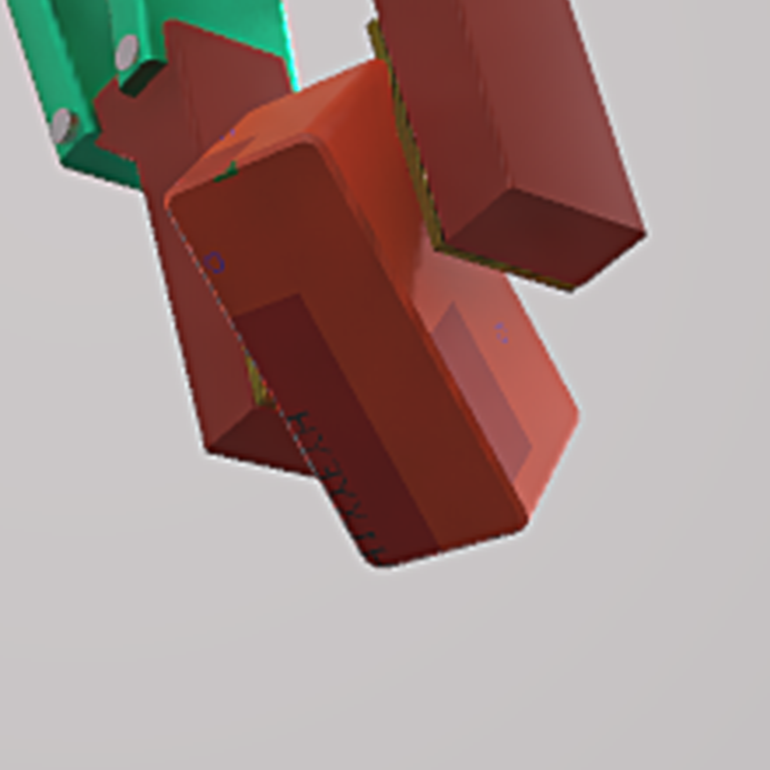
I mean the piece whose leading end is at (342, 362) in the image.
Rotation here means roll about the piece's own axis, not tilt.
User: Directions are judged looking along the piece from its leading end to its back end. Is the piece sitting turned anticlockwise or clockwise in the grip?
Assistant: Clockwise
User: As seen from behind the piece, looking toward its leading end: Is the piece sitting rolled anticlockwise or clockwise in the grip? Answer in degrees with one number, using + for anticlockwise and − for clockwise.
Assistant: +19
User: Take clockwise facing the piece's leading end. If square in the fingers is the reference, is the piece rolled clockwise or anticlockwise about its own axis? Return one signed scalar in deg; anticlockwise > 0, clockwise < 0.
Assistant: -19
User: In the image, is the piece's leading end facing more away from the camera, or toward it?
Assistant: Toward
